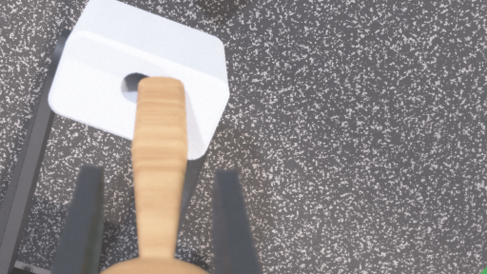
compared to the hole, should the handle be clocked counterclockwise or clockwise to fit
clockwise

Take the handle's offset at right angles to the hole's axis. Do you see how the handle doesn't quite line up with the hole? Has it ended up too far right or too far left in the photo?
It's ended up too far right.

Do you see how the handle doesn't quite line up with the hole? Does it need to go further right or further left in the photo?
It needs to go further left.

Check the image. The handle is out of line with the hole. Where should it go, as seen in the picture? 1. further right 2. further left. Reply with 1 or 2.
2

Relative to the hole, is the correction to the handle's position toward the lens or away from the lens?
Away from the lens

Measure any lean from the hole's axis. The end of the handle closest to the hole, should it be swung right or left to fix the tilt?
It should be swung right.
